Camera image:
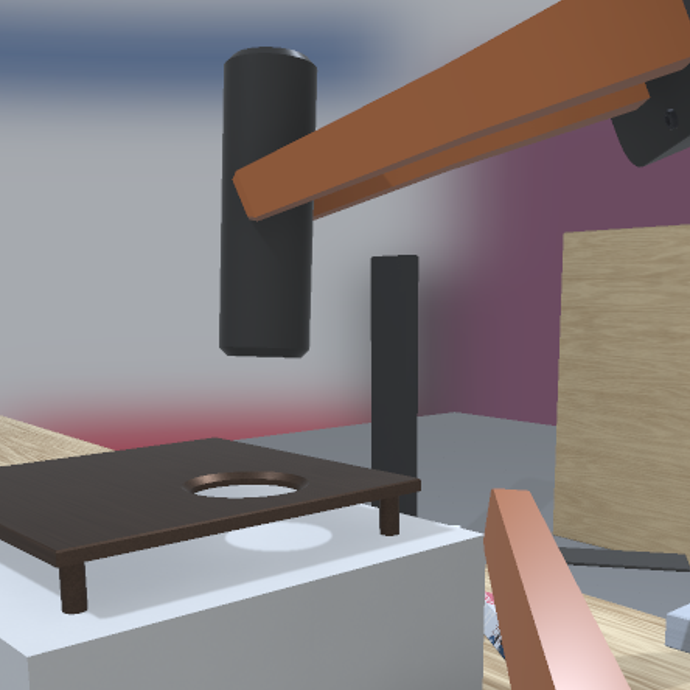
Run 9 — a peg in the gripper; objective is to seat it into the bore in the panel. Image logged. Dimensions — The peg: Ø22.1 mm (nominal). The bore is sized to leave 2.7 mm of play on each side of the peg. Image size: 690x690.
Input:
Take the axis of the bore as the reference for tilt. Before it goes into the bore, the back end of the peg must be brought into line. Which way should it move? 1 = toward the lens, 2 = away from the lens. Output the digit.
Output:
1
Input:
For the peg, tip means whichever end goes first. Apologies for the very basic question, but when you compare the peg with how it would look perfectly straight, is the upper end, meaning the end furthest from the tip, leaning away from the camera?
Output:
Yes
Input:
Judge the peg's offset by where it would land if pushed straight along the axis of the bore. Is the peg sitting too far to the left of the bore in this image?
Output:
No
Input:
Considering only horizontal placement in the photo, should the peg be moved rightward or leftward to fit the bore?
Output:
It should be moved leftward.
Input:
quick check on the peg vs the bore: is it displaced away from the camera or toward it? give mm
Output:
away from the camera, 6.2 mm
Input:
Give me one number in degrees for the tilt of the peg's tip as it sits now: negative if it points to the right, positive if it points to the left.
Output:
+3°
